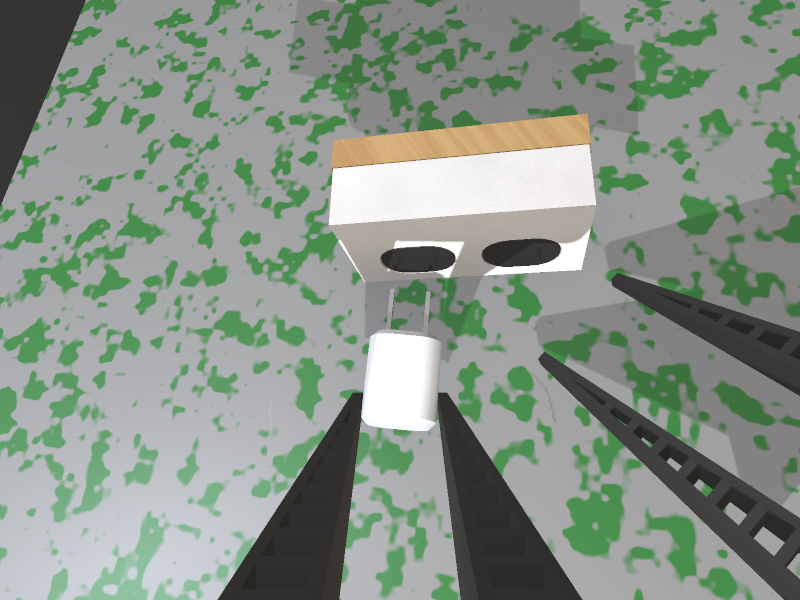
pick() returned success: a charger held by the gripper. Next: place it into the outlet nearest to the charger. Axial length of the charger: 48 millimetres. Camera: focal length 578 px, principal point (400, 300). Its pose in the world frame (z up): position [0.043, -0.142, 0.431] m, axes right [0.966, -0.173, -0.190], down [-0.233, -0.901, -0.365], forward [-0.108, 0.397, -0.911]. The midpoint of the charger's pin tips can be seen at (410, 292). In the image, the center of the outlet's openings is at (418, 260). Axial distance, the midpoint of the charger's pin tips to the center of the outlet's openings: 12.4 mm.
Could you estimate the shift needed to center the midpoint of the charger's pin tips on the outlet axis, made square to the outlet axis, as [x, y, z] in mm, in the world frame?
[2.7, -0.5, 0.0]
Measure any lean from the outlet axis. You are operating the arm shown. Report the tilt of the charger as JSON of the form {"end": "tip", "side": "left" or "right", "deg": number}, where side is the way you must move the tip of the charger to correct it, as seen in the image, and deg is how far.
{"end": "tip", "side": "left", "deg": 4}
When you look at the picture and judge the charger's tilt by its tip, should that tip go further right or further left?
The tip should go further left.
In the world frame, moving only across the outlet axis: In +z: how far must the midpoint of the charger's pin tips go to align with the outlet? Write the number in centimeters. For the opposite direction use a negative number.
0.0
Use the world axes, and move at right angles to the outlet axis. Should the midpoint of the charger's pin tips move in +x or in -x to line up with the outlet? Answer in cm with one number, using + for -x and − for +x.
-0.3
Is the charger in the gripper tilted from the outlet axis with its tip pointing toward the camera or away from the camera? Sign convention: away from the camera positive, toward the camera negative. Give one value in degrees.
-2
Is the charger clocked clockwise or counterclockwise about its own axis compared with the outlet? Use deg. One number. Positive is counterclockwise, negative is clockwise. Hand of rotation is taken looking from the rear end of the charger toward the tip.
-11
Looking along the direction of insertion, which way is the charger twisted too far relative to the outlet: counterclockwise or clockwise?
clockwise
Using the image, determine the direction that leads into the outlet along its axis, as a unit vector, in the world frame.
[0.20, 0.98, 0.00]
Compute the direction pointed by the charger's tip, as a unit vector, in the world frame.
[0.27, 0.96, 0.02]
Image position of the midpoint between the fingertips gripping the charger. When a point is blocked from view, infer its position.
(400, 398)
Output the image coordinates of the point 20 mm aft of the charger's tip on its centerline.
(405, 346)
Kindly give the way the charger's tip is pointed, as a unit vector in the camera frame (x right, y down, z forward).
[0.09, -0.94, 0.34]
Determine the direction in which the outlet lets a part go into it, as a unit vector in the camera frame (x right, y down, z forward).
[0.02, -0.93, 0.37]
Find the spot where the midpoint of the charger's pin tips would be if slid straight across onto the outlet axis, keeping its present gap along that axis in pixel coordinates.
(417, 291)
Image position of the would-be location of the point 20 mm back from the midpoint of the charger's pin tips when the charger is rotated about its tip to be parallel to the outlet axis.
(409, 345)
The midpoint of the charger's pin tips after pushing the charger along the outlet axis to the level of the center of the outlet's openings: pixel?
(410, 260)
